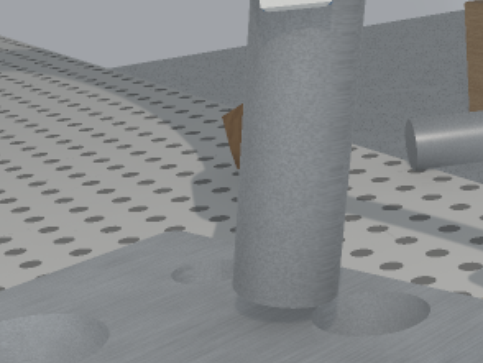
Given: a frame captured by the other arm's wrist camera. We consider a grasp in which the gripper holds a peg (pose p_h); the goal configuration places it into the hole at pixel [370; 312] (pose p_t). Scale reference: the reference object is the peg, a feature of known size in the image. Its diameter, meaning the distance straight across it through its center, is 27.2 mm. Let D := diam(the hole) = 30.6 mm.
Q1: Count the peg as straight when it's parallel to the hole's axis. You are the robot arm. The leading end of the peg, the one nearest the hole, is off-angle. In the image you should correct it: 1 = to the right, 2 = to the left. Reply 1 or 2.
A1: 1

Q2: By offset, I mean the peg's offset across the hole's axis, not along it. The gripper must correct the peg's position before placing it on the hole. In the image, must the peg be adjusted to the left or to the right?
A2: To the right

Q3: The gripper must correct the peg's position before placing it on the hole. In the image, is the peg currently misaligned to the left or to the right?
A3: To the left

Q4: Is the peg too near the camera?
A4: No
